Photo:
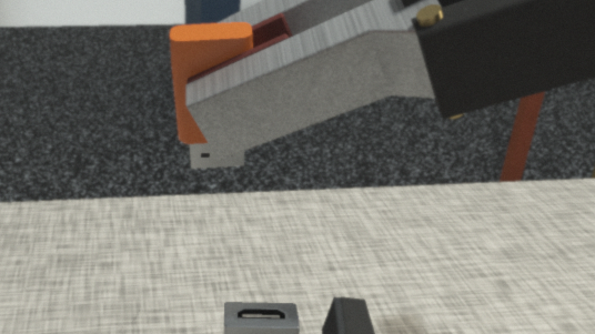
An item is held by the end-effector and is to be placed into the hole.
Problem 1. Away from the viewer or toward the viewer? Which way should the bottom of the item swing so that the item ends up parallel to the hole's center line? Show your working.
If it were straight, the item would be seen about 67° from end-on
It's seen about 53° from end-on
Its back end leans 67 - 53 = 14° toward the viewer, so its bottom points away from the viewer
So: toward
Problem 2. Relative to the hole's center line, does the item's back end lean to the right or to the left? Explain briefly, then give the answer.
Bottom at [217, 162]
30 mm back along its center line: [212, 60]
If it were straight, that would be at [219, 47]
The difference has a component of 5.5 px to the left
At about 4.17 px/mm, that's 5.5 / 4.17 = 1.3 mm
Its back end leans asin(1.3 / 30) = 2° that way, so its bottom points to the right
So: left
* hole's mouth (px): [261, 313]
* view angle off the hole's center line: 55 deg
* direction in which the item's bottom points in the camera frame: [0.05, 0.68, 0.73]
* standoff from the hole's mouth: 49.1 mm
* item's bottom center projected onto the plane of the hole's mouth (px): [215, 312]
